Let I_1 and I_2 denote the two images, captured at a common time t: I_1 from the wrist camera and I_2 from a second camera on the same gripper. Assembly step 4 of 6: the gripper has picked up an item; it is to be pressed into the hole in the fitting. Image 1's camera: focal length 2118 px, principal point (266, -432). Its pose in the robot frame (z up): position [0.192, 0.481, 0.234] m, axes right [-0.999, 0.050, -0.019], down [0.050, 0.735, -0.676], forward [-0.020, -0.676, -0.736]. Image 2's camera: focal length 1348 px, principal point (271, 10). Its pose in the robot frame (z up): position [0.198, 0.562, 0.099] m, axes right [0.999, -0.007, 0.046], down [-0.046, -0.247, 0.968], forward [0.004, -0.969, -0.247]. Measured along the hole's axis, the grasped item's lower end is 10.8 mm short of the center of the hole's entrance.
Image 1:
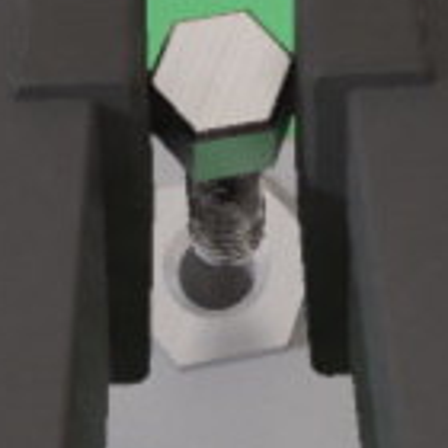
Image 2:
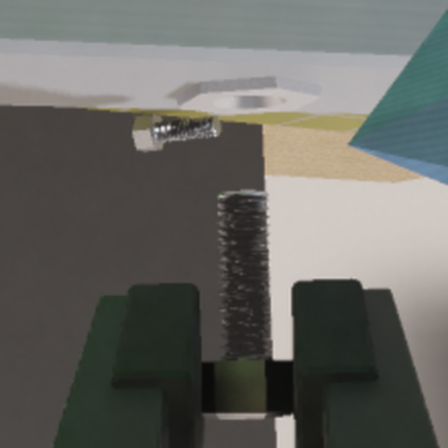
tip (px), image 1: (226, 230)
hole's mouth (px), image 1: (216, 266)
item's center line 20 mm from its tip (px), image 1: (222, 100)
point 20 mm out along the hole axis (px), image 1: (206, 147)
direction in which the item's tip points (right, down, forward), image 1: [0.00, 0.68, 0.74]
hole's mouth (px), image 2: (249, 102)
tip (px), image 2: (243, 193)
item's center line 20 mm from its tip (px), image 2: (247, 377)
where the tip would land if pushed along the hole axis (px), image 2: (239, 99)
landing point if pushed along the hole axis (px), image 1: (231, 291)
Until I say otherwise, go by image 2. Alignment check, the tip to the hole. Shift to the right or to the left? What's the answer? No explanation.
right
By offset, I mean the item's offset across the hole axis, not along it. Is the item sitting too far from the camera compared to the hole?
No
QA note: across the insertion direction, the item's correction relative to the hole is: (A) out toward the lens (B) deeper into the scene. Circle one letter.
B
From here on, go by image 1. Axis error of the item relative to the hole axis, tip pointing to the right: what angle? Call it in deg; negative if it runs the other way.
-1
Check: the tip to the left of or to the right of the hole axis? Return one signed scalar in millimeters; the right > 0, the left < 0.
1
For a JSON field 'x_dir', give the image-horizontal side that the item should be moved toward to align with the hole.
left
